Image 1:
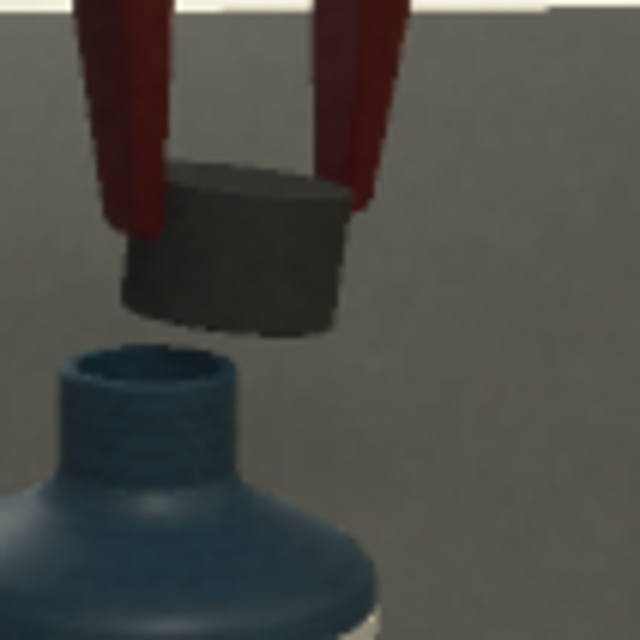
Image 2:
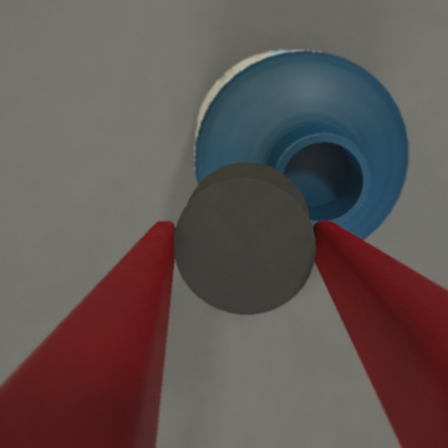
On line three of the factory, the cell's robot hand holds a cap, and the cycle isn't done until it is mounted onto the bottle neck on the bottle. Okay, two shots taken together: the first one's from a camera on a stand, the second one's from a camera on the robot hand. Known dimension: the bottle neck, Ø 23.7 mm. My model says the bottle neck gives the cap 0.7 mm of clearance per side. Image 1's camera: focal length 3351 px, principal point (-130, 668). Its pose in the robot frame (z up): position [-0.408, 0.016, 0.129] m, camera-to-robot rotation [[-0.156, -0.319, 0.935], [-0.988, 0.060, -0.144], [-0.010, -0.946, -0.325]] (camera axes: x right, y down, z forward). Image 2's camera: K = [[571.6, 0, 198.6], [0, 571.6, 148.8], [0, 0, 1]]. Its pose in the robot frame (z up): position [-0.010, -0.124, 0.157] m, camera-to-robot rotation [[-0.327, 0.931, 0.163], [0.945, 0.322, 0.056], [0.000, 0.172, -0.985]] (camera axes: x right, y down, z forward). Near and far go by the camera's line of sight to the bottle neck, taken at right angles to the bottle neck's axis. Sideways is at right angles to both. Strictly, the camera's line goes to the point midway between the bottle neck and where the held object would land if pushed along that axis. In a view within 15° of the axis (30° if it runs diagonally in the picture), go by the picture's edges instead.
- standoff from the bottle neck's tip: 3 mm
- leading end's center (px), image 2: (246, 222)
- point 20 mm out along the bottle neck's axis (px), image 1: (151, 214)
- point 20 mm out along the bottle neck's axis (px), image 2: (343, 204)
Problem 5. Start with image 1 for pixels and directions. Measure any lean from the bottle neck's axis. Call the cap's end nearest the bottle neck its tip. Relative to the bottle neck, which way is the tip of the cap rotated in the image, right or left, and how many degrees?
Left, 6.1 degrees
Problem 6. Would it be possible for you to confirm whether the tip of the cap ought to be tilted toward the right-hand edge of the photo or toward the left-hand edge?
It ought to be tilted toward the right-hand edge.
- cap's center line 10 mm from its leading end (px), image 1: (235, 241)
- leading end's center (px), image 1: (226, 314)
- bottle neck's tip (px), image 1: (148, 365)
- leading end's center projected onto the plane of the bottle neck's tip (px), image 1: (225, 334)
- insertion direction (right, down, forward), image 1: [0.01, 0.95, 0.32]
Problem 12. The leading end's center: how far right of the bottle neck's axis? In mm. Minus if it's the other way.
10
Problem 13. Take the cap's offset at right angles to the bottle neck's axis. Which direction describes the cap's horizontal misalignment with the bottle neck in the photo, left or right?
Right
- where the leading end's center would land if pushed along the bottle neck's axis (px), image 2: (245, 219)
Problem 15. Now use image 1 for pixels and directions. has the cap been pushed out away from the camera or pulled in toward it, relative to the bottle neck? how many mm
pushed out away from the camera, 18 mm
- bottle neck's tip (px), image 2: (322, 182)
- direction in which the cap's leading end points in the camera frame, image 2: [0.12, -0.16, 0.98]
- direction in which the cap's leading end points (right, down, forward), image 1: [-0.10, 0.95, 0.28]
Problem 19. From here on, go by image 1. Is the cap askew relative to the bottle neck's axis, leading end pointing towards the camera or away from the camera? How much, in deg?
3.0° towards
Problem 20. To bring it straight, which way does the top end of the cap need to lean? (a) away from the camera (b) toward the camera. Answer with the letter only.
b
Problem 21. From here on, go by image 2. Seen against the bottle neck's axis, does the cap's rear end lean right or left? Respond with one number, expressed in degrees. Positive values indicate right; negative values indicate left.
-5.4
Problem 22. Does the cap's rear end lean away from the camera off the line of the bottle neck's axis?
no
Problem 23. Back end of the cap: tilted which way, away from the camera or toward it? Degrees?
Toward the camera, 4.2°
